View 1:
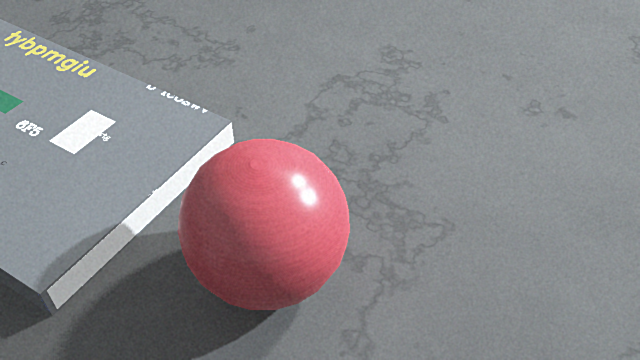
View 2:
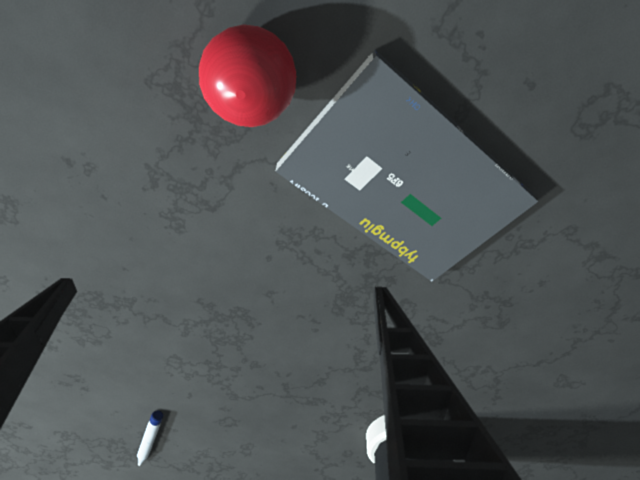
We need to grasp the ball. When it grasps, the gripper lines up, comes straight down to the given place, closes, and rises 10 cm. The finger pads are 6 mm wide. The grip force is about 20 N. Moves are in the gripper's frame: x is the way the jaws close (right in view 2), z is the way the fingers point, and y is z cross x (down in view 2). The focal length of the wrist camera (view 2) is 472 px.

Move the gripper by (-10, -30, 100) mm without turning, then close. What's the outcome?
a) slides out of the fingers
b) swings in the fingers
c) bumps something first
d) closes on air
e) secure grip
d

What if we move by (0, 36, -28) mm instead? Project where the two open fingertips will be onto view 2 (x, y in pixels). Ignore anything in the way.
(71, 420) and (370, 429)

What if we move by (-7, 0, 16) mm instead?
(75, 254) and (351, 261)

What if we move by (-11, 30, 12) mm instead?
(83, 318) and (337, 325)
